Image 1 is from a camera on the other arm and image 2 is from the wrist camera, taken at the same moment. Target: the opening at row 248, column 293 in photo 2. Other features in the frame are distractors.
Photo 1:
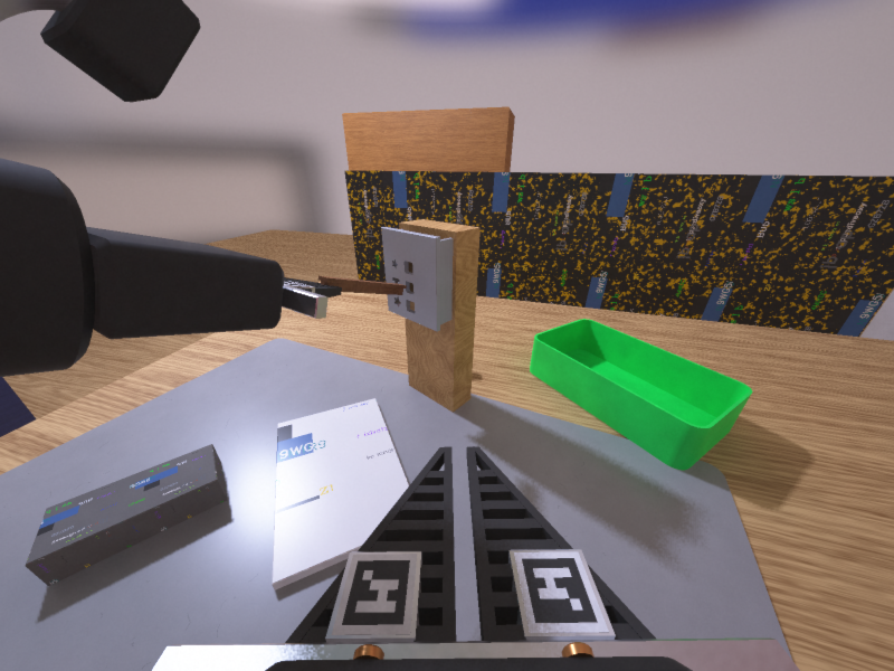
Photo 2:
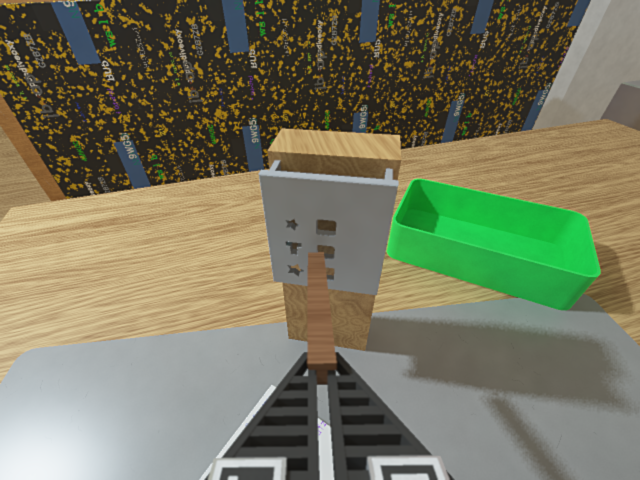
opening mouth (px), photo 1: (396, 283)
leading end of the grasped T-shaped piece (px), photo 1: (401, 289)
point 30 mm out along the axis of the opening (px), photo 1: (368, 291)
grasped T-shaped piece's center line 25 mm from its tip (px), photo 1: (382, 288)
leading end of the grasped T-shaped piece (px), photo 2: (315, 259)
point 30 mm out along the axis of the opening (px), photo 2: (280, 288)
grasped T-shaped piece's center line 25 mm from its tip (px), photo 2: (317, 281)
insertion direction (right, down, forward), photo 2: [0.19, -0.65, 0.74]
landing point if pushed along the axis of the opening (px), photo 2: (317, 253)
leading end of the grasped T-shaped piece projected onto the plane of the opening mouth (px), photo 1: (406, 288)

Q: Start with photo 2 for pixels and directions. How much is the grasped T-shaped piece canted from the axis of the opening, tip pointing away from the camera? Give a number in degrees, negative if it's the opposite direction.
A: +22

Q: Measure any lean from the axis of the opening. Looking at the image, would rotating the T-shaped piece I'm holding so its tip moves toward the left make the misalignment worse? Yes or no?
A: Yes

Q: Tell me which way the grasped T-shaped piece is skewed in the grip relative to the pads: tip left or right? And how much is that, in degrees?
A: 0 degrees
